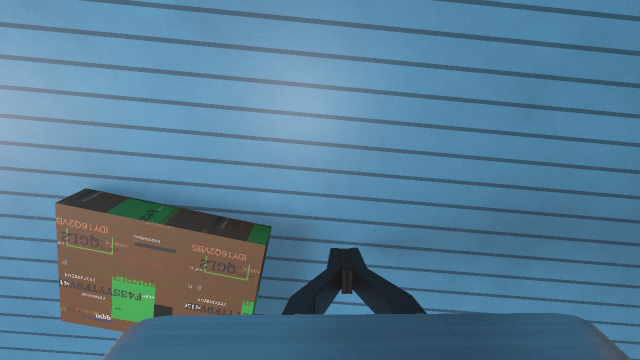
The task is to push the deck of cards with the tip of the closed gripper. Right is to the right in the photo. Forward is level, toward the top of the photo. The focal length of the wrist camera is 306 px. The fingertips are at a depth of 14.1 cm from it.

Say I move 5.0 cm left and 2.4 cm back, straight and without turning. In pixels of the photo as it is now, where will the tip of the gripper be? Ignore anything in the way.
(239, 300)

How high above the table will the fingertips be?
1.1 cm

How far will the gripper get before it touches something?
About 3.6 cm

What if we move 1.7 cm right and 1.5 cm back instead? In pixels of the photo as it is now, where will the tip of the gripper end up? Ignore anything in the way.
(378, 286)

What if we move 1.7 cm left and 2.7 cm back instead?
(308, 305)

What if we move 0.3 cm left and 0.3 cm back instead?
(336, 264)
